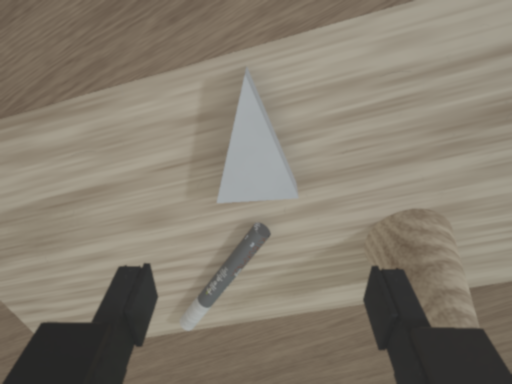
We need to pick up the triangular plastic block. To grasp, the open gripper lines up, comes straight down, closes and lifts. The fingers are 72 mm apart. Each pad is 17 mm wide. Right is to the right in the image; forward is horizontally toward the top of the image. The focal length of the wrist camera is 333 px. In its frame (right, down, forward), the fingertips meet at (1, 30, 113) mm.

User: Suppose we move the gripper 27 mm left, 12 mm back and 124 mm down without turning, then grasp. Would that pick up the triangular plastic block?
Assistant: No

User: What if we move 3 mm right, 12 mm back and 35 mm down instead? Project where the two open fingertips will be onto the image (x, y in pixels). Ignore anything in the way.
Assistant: (187, 238) and (348, 239)
